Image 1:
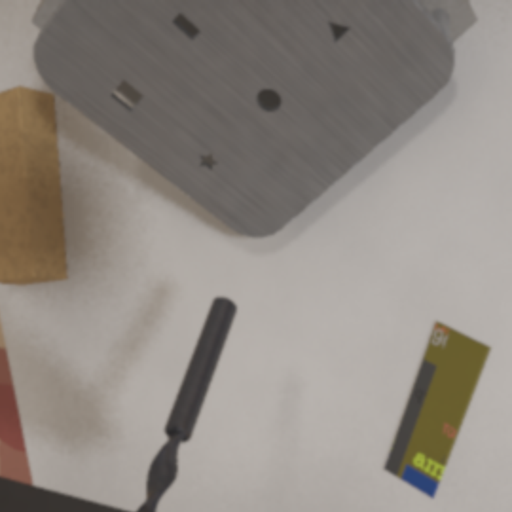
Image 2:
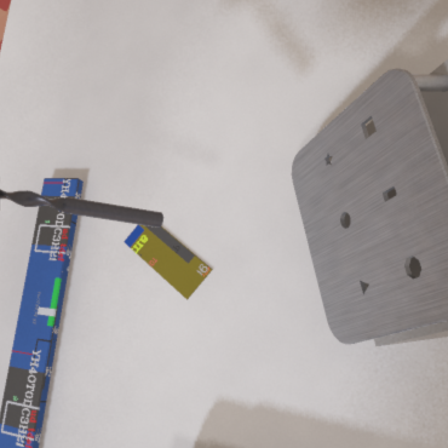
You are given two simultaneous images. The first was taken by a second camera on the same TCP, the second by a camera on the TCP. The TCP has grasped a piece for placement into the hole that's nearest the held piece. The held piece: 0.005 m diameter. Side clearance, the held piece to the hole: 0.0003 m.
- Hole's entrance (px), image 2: (345, 220)
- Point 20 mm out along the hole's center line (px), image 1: (259, 154)
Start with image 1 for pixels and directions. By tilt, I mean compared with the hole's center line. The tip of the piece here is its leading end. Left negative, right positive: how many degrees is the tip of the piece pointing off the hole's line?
8°
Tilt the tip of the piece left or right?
Left
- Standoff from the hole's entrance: 64.9 mm
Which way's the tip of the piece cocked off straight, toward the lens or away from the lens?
Toward
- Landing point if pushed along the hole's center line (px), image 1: (262, 107)
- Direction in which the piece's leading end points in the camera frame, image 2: [0.97, 0.16, 0.19]
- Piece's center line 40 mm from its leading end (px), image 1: (162, 474)
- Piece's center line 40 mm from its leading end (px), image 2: (35, 200)
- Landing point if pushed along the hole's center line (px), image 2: (343, 213)
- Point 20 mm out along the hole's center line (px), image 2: (292, 222)
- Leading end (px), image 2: (161, 220)
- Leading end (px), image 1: (225, 304)
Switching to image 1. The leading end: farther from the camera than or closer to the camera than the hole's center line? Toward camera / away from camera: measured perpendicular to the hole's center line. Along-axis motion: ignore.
Farther
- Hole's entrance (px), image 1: (268, 100)
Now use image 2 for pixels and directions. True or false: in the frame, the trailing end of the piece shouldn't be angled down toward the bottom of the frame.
False
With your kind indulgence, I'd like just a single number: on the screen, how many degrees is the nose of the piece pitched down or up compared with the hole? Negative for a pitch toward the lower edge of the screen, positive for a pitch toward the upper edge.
-11°
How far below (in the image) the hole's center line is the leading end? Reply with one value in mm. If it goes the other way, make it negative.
-2.2
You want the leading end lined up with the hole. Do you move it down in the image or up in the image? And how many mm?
Down, 2.2 mm
